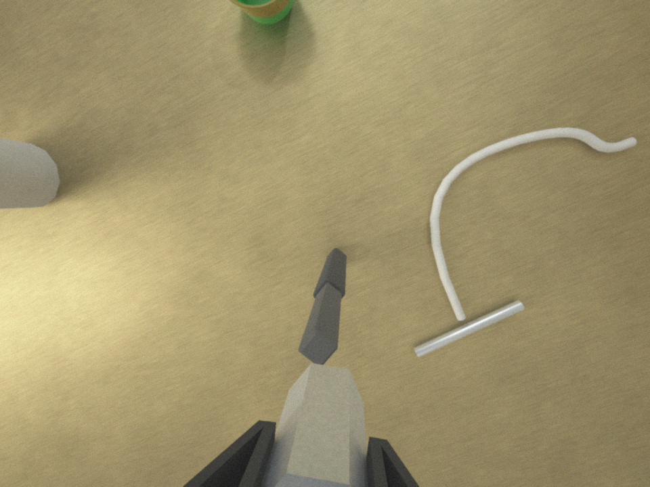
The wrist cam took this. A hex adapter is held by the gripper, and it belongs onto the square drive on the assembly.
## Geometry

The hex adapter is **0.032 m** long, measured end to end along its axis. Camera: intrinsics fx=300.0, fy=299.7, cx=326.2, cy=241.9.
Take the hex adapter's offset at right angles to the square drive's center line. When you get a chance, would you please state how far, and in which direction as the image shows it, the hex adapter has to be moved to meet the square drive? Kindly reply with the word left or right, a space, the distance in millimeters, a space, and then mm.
left 4.4 mm
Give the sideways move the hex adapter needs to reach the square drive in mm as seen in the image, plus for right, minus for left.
-4.4 mm
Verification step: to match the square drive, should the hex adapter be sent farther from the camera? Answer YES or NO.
NO
